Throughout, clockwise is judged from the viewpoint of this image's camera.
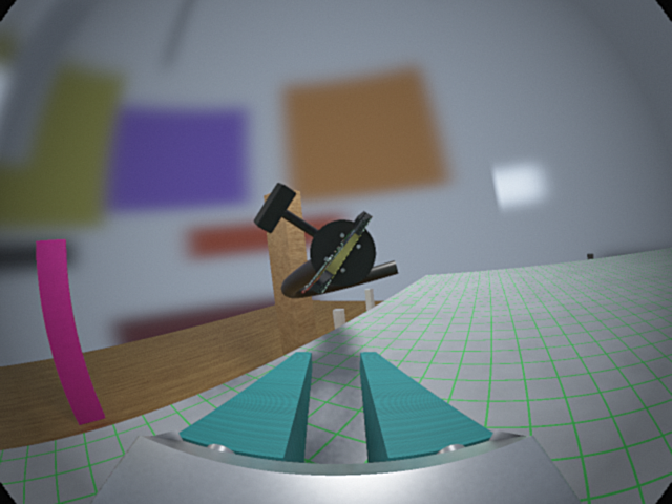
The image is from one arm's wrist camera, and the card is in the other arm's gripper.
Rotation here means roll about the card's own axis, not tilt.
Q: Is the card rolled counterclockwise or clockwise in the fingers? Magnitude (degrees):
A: 4.9 degrees clockwise
